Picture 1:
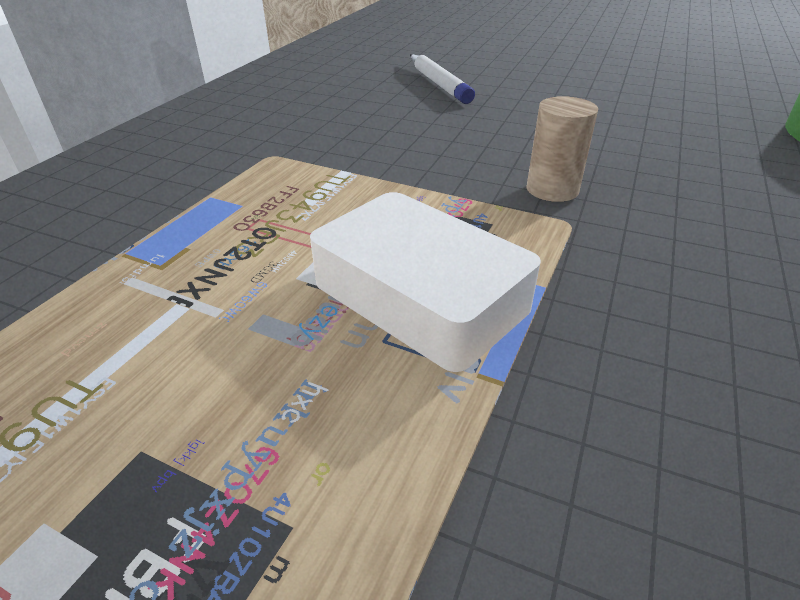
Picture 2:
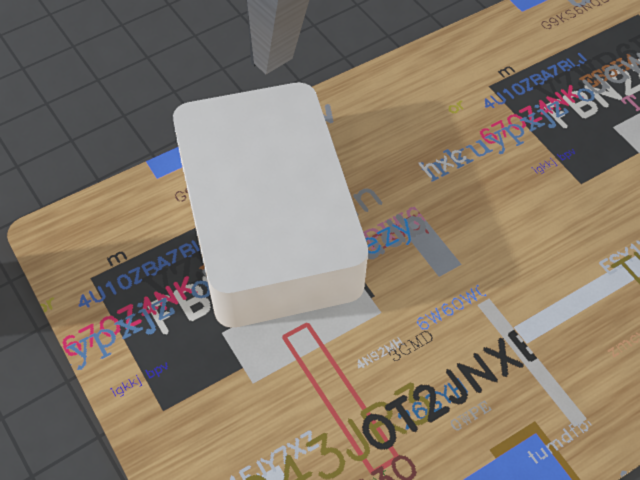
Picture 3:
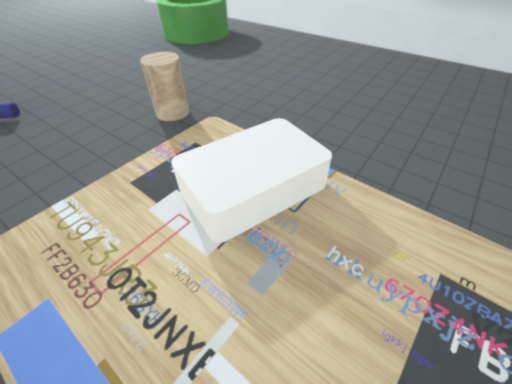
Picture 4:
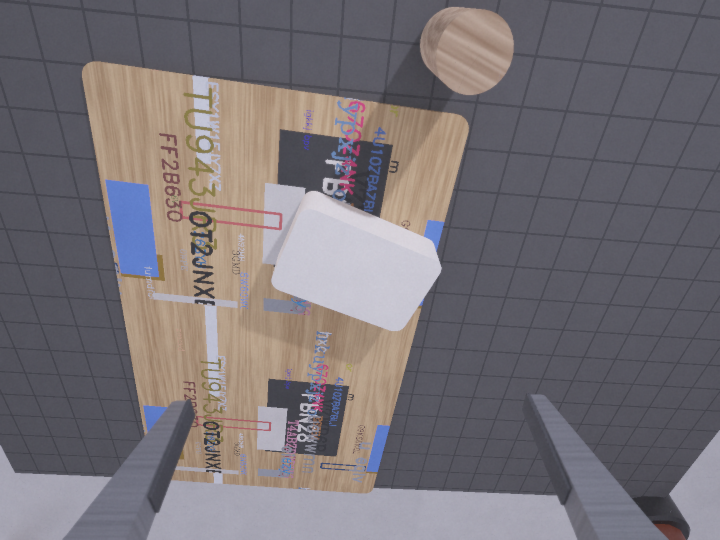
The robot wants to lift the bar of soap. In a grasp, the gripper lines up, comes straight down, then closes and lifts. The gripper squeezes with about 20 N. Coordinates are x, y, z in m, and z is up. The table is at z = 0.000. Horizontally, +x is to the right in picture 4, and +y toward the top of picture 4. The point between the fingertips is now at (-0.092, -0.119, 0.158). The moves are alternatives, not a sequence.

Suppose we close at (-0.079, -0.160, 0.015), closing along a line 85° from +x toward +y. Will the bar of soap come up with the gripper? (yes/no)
yes

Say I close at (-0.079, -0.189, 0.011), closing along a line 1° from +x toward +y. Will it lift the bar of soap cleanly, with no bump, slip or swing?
No.

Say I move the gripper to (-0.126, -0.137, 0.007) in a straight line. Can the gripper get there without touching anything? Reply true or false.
false

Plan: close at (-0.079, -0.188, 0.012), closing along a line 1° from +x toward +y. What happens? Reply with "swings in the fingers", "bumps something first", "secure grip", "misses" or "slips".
slips

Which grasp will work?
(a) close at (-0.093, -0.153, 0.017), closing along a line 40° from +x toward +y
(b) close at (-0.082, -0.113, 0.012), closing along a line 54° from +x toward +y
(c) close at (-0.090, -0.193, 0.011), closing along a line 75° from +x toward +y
(a)

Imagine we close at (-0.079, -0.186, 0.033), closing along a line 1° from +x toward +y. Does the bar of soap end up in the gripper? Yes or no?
No

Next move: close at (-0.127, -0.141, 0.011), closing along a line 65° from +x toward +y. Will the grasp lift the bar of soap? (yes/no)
yes

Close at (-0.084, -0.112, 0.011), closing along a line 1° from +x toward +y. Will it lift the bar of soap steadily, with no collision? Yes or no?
No
